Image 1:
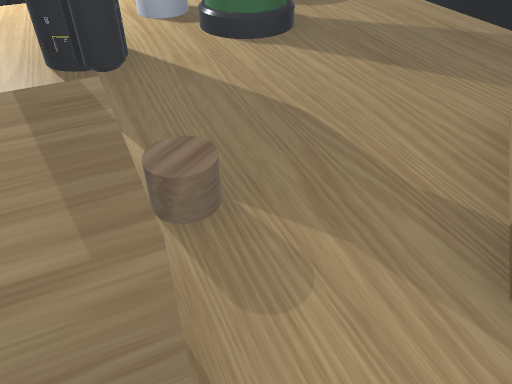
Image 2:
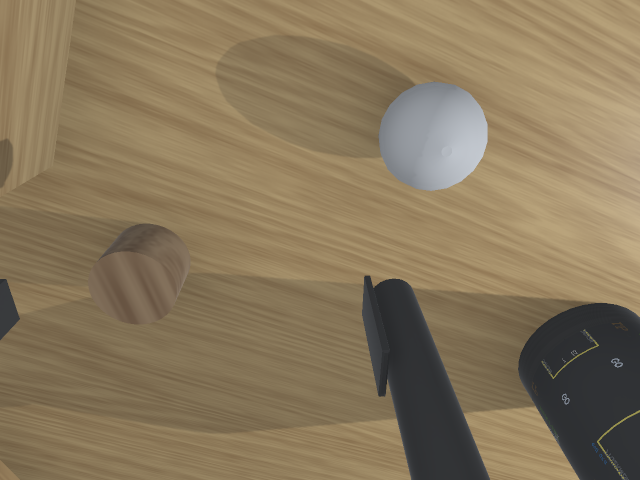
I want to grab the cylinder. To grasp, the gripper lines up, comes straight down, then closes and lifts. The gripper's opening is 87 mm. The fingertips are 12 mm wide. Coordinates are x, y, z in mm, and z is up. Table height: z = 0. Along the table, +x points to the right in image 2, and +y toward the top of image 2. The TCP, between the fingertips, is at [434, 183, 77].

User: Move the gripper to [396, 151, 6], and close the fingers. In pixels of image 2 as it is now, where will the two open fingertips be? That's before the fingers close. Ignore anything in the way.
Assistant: [40, 272] and [250, 270]

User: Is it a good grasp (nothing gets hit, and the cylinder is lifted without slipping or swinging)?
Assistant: Yes

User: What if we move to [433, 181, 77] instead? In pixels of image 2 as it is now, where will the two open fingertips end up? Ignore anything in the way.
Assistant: [12, 305] and [358, 301]

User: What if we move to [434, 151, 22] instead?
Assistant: [118, 291] and [342, 289]
